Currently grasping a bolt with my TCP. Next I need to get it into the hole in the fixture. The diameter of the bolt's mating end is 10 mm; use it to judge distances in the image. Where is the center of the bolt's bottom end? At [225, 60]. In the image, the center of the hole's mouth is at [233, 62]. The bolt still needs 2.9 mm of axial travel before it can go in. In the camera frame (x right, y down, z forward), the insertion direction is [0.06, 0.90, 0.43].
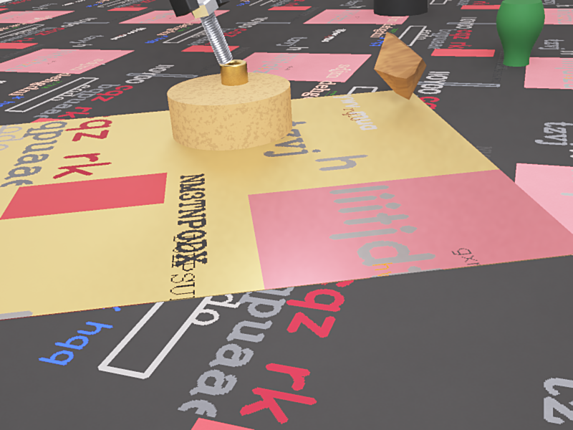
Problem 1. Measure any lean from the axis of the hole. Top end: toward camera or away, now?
toward
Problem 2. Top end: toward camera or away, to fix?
away
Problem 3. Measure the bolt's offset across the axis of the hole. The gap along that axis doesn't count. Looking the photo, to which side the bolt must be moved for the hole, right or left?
Right
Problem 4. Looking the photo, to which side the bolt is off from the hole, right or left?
Left
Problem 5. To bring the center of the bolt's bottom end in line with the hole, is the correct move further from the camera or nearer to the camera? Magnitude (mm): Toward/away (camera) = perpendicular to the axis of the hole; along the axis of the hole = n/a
Can't tell exactly from this view: probably between 1.0 mm further and 14.0 mm further. I'd look again from closer, or from another side.
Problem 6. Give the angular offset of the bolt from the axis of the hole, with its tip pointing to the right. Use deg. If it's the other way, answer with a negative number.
16
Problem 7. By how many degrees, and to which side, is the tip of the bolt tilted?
16° to the right
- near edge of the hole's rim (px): [233, 64]
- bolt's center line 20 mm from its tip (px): [214, 33]
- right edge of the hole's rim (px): [241, 62]
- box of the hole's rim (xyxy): [224, 60, 241, 64]
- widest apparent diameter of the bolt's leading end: 15 px
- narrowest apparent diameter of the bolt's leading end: 7 px
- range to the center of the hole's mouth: 44.5 cm
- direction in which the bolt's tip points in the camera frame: [0.30, 0.70, 0.65]
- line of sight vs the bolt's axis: 63°
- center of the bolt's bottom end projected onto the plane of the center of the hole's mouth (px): [226, 65]
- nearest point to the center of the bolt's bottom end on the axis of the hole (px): [232, 58]
